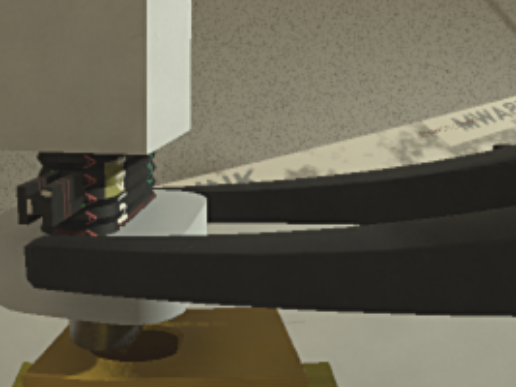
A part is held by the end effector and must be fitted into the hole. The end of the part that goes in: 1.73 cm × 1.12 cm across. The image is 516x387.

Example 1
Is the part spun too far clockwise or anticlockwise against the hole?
clockwise
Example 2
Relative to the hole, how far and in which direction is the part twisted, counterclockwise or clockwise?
It's twisted 8.2° clockwise.
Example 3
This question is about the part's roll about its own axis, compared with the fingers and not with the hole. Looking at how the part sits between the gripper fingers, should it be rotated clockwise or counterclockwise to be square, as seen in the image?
Counterclockwise
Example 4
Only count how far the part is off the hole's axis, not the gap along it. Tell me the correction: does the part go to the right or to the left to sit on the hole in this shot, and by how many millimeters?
To the right, 4.7 millimeters
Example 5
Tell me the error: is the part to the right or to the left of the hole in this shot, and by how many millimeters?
To the left, 4.7 millimeters
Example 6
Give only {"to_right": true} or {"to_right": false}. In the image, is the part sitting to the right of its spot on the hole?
{"to_right": false}
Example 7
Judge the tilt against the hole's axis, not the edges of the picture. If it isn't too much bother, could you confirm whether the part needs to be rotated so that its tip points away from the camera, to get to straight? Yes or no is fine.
No
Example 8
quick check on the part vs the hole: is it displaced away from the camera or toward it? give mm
away from the camera, 2.5 mm
